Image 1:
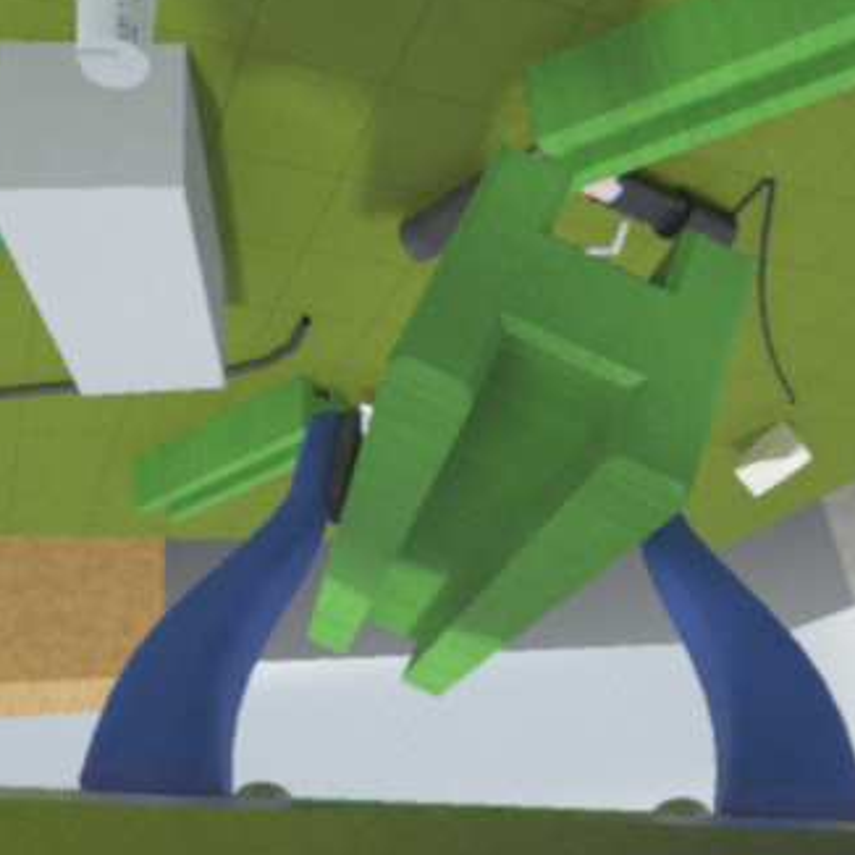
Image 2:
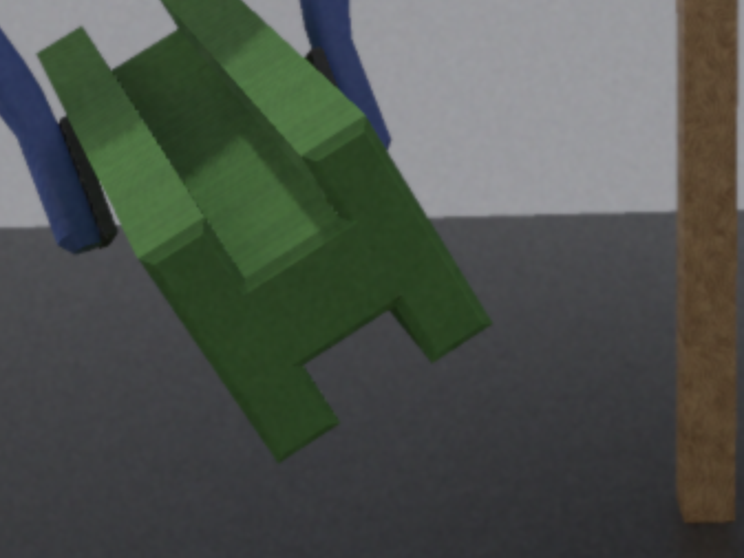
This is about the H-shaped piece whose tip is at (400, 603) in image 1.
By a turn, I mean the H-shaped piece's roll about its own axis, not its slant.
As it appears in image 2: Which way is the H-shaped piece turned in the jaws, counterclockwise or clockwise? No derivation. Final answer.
Counterclockwise

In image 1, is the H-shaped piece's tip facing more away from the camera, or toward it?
Away

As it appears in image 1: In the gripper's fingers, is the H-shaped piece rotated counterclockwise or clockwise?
Clockwise
